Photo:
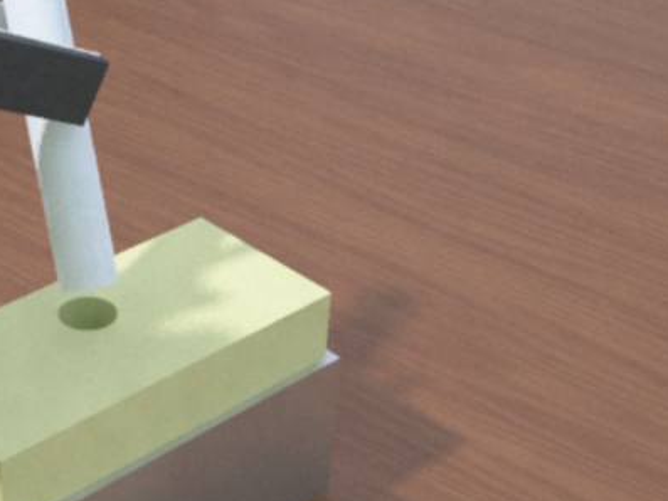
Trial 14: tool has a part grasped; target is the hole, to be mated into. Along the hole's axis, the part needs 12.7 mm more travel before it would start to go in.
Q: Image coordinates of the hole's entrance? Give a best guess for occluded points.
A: (87, 313)
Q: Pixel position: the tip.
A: (89, 285)
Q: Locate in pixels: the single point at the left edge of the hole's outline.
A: (57, 313)
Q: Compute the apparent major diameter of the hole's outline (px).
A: 60
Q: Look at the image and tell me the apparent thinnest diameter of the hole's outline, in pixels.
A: 34
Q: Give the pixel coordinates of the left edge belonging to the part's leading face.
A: (60, 290)
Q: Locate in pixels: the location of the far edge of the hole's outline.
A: (87, 296)
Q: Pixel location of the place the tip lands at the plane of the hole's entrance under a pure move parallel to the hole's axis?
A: (89, 320)
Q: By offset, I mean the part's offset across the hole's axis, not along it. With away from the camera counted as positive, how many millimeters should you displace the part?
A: 4 mm
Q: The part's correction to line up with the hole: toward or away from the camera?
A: Away
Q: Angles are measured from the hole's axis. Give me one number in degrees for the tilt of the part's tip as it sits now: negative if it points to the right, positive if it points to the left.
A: -10°
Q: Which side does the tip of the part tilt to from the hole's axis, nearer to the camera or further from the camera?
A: Nearer
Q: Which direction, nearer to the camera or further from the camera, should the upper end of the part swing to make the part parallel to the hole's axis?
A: Nearer
